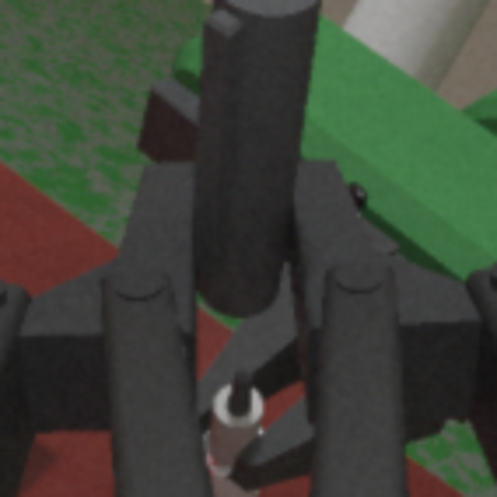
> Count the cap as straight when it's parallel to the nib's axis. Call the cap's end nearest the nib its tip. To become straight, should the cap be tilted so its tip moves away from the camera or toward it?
It should be tilted so its tip moves away from the camera.

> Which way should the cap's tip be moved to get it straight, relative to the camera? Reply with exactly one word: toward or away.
away

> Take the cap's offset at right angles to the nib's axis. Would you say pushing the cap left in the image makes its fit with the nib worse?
Yes

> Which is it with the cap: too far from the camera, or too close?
Too far from the camera, 4.3 mm.

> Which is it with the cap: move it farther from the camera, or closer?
Move it closer to the camera, 4.3 mm.
